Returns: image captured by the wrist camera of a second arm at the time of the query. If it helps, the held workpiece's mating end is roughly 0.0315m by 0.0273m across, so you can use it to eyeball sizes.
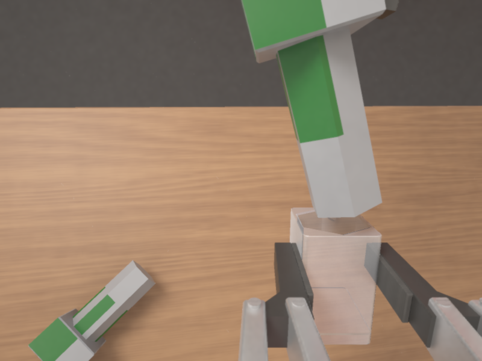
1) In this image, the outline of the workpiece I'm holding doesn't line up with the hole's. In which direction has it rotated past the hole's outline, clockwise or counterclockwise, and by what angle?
Clockwise, 4°.

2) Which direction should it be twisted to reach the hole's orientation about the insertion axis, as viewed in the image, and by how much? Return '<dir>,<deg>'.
counterclockwise,4

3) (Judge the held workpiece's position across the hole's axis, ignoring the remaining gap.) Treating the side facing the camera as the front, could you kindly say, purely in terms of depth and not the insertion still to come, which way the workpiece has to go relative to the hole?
Toward the back

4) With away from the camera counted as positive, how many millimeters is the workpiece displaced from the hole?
-9 mm

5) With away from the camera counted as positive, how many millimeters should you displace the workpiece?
9 mm

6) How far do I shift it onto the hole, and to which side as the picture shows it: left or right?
6 mm to the left

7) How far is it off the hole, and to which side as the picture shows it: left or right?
6 mm to the right

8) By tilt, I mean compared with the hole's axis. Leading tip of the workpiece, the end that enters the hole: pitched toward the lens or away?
Away

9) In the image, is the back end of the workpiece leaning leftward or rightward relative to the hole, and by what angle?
Leftward, 15°

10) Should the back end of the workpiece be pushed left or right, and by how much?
Right, 15°

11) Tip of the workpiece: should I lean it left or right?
Left.
